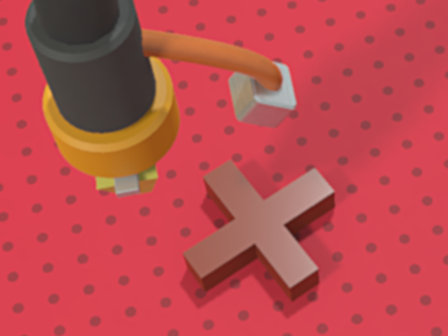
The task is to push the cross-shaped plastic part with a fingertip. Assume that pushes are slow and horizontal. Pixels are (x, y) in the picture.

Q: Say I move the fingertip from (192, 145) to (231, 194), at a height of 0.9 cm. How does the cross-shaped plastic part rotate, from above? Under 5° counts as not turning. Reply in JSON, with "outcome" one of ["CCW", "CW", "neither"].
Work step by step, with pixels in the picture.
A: In the picture, it goes mostly down.
The center of mass is at (260, 229).
The push's line passes through the center of mass.
Pushing down, through the center of mass, slides it with almost no turn.
Answer: {"outcome": "neither"}
